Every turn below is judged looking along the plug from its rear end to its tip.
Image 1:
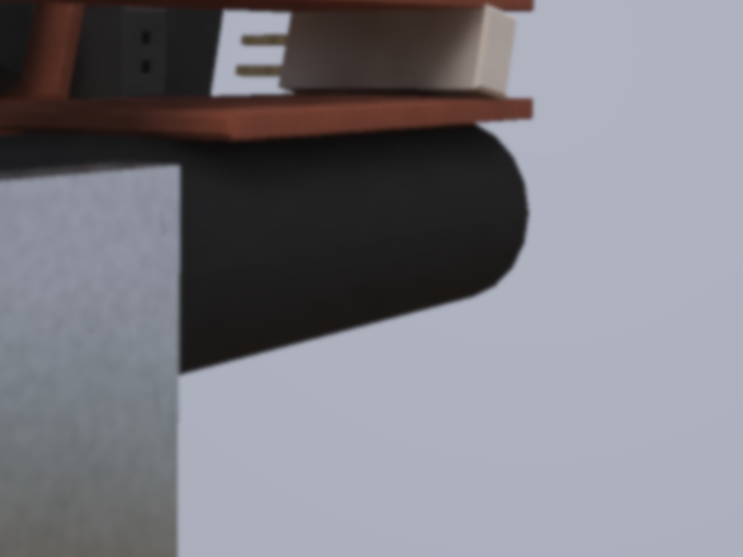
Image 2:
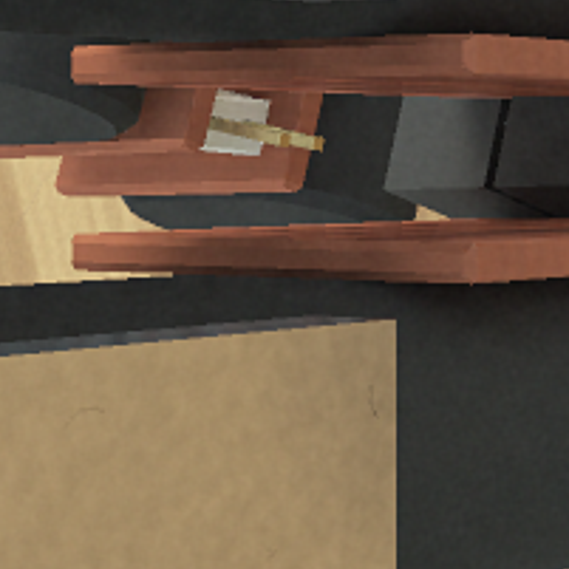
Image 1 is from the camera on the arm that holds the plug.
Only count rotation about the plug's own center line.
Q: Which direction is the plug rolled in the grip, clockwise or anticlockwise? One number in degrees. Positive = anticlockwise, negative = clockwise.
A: -13
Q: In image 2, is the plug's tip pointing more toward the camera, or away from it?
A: toward
